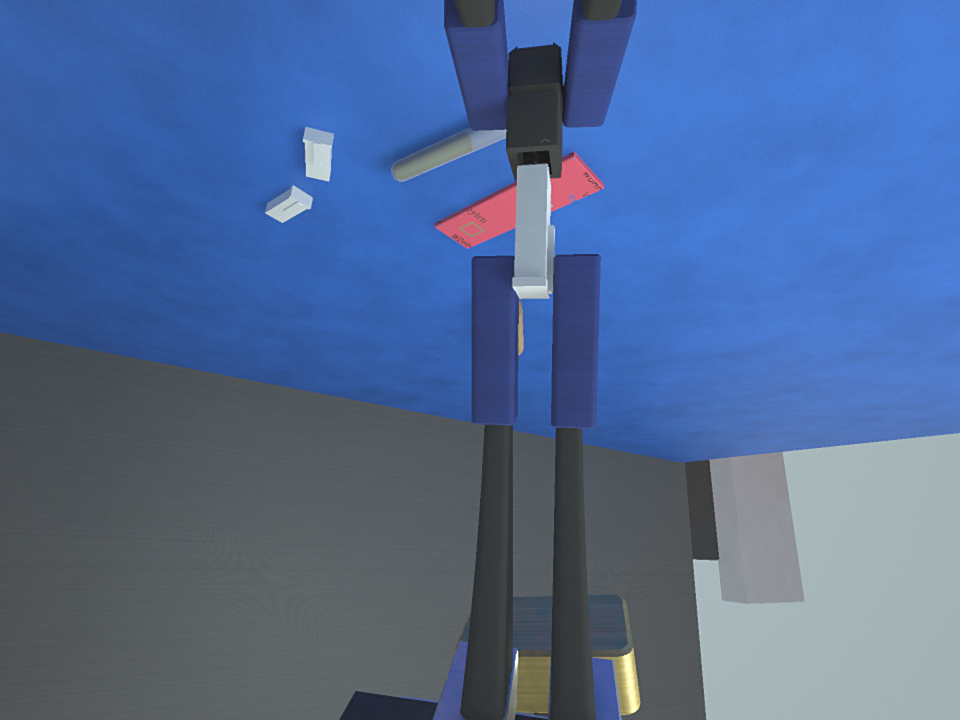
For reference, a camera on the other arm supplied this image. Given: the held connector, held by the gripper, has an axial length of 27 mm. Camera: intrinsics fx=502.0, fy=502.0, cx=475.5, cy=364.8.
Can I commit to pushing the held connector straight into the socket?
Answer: Yes. It's lined up and straight, so guide it straight in.
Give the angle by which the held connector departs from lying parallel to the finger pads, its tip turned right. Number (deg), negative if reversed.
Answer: 0
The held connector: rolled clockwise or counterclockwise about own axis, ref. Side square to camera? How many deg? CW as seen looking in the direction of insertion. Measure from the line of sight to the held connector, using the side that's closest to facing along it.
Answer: counterclockwise, 6°
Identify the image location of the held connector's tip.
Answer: [534, 175]
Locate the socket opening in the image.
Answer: [535, 164]
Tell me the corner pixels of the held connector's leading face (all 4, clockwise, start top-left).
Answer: [517, 164], [547, 162], [550, 185], [523, 186]
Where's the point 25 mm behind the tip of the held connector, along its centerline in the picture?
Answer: [532, 281]
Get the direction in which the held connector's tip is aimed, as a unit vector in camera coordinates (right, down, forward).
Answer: [0.03, -1.00, 0.07]
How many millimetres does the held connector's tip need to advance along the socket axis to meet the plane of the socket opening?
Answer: 2.7 mm
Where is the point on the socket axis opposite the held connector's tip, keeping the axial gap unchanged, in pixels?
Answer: [534, 175]
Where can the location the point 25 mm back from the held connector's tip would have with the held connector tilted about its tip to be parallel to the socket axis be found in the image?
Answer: [532, 281]
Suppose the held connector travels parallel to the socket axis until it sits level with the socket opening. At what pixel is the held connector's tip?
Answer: [535, 164]
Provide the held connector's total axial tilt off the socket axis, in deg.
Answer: 0°
